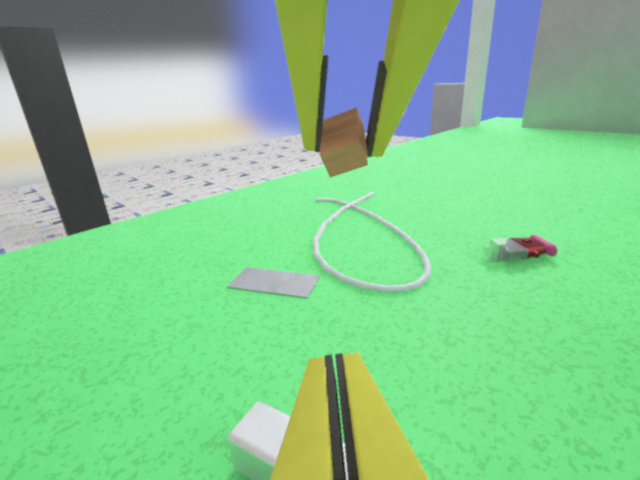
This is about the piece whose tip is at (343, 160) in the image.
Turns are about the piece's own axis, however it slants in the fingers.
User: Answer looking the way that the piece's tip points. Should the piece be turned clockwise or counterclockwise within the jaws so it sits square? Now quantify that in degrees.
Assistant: 27 degrees counterclockwise
